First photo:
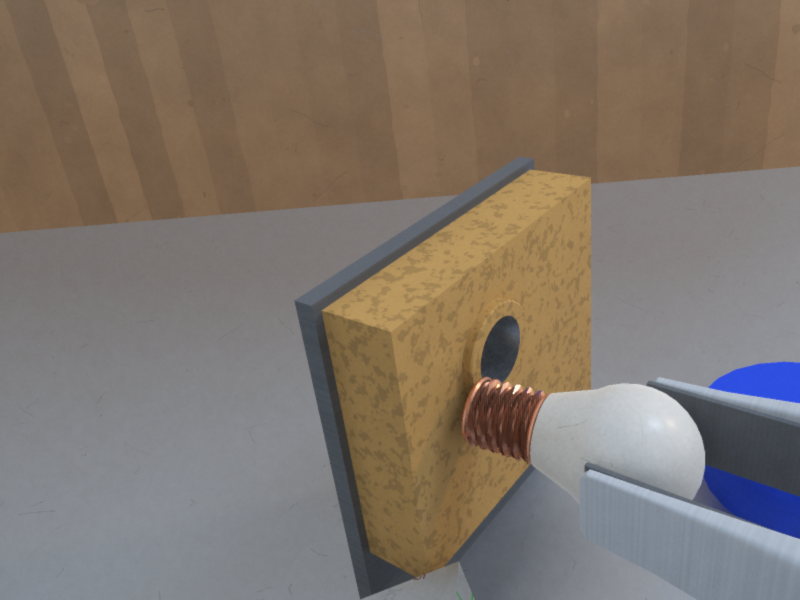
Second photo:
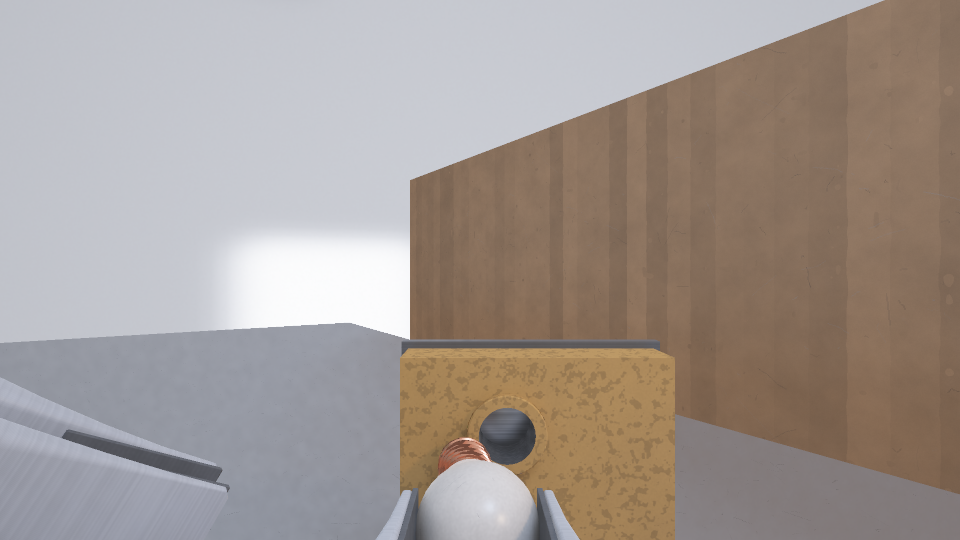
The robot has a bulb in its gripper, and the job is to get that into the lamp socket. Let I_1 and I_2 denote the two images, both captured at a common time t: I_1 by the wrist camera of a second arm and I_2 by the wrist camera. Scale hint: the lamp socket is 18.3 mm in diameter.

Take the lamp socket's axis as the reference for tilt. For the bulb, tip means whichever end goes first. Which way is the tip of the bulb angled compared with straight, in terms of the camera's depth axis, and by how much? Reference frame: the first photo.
Toward the camera, 6.8°
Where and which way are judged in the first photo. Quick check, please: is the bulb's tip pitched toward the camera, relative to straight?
Yes
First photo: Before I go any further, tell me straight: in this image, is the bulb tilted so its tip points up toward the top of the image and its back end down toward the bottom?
No
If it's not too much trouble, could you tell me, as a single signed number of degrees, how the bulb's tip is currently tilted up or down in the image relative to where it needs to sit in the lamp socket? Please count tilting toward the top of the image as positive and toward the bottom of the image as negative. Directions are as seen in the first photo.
-2.9°
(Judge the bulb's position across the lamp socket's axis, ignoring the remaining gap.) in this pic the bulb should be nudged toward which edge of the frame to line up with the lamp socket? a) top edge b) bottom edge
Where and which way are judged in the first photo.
a
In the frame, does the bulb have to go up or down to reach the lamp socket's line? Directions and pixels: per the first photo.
It has to go up in the frame.
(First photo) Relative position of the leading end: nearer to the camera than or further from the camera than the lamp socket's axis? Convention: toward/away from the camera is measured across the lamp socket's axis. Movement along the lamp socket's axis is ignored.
nearer
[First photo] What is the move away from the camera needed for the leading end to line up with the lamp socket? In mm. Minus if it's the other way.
5.3
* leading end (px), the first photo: (476, 409)
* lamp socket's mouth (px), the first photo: (501, 352)
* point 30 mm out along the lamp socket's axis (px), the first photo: (618, 386)
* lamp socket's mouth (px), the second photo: (507, 436)
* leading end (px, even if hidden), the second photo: (463, 462)
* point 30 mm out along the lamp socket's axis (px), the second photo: (514, 476)
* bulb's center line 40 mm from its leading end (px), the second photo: (479, 536)
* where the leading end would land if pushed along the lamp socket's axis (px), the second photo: (464, 460)
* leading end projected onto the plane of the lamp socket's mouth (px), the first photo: (472, 408)
